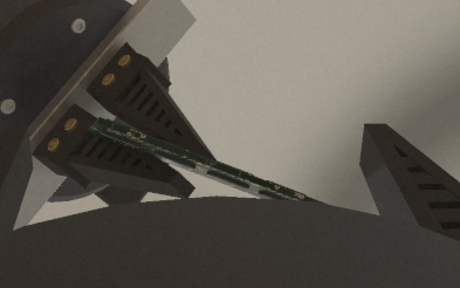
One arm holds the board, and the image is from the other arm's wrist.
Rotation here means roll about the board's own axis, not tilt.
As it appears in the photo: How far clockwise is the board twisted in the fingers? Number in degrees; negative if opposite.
-18

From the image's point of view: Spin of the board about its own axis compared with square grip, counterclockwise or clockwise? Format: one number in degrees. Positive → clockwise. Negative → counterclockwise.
-18

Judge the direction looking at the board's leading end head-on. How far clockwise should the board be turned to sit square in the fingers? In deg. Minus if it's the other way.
18
